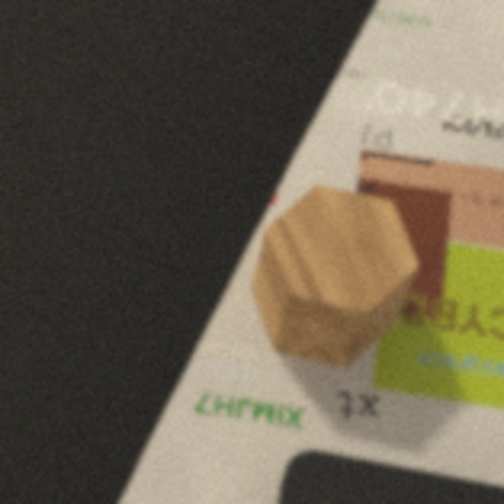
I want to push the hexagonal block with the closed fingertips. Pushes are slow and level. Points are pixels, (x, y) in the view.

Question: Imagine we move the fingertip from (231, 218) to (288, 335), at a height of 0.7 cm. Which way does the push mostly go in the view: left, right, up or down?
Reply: down

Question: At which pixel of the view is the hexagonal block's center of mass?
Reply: (331, 277)

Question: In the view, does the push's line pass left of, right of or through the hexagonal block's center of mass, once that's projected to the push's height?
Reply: Left of it

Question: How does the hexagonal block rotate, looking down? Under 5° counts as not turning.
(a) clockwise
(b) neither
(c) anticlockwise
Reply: c
